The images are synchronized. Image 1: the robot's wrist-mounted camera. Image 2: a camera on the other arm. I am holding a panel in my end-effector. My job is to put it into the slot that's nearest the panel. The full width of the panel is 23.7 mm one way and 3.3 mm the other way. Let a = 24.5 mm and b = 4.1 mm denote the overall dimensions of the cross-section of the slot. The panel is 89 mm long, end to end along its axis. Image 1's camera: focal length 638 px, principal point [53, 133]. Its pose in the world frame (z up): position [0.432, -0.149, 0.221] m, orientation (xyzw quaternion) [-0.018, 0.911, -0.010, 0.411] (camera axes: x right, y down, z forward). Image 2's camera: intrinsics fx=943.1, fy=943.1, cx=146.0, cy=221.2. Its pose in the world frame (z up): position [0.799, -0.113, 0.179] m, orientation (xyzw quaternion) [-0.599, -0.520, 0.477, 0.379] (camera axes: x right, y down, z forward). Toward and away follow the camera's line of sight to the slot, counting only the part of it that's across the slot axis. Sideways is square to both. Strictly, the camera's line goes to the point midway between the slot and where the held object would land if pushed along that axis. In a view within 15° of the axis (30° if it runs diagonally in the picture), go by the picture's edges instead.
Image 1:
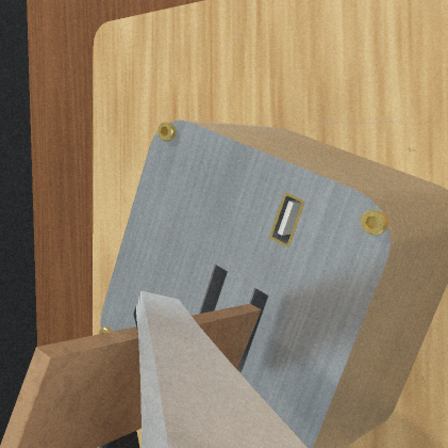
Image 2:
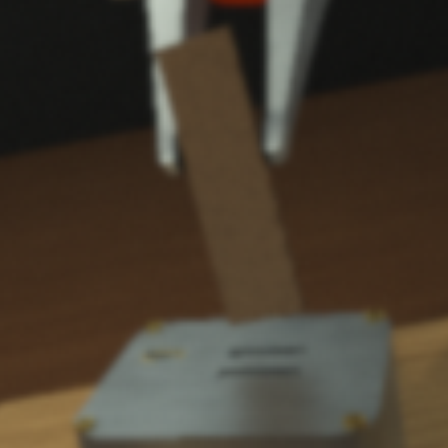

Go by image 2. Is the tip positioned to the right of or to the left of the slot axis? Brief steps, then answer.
Tip at [267, 318], slot at [267, 351]
Gap along the axis ≈ 9.3 mm
Pushed straight in, it lands at [271, 345]
Its miss has a component of 4.6 px right
Scale that way ≈ 3.24 px/mm
Offset = 4.6 / 3.24 = 1.4 mm
So: right
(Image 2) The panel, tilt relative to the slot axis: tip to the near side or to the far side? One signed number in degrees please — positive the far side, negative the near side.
-9
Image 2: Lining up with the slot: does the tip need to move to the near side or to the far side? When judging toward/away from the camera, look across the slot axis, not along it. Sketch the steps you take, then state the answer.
Image 2: tip at [267, 318], slot at [267, 351]
Image 1: tip at [239, 346], slot at [247, 331]
Let g be the gap along the axis, d the offset away from image 2's camera, and s the offset to the right in image 2
s ≈ 1.4 mm
In image 2 it looks 10.0 mm out along the axis: 0.91 g + 0.4 d = 10.0
In image 1 it looks 3.4 mm out along the axis: 0.56 g - 0.7 d + 0.44 s = 3.4
Solving: g = 9.4 mm, d = 3.6 mm
So: near side
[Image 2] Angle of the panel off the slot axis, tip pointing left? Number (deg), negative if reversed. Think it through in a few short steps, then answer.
Tip at [267, 318]
50 mm back along its center line: [225, 162]
If it were straight, that would be at [243, 161]
The difference has a component of 18.1 px left
At about 3.35 px/mm, that's 18.1 / 3.35 = 5.4 mm
Its rear end leans asin(5.4 / 50) = 6° that way, so its tip points right
So: -6
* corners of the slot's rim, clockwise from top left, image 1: [255, 288], [267, 296], [240, 373], [228, 364]
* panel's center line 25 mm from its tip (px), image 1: [197, 360]
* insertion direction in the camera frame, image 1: [0.75, 0.03, 0.66]
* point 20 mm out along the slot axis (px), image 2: [258, 290]
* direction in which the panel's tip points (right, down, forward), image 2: [0.27, 0.96, 0.10]
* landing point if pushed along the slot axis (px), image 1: [258, 340]
